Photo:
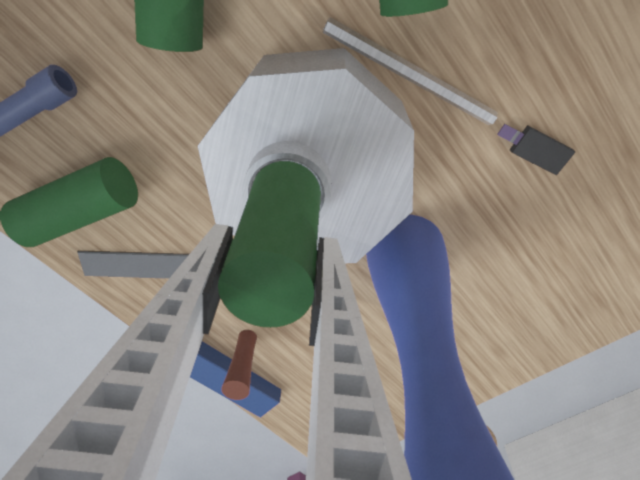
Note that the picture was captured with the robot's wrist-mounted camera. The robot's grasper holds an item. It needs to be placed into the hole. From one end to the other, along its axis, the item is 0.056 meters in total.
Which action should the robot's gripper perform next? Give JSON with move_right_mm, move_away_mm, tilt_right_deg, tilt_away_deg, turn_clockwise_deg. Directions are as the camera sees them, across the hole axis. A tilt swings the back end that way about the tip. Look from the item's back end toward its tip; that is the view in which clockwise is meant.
{"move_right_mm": 0.1, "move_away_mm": 2.9, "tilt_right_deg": 0, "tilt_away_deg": 0, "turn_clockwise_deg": 0}
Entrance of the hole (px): [286, 194]
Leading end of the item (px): [286, 193]
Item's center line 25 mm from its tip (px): [279, 228]
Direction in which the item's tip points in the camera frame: [0.03, -0.53, 0.85]
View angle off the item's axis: 27°
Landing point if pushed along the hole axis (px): [287, 187]
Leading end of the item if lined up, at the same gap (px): [285, 200]
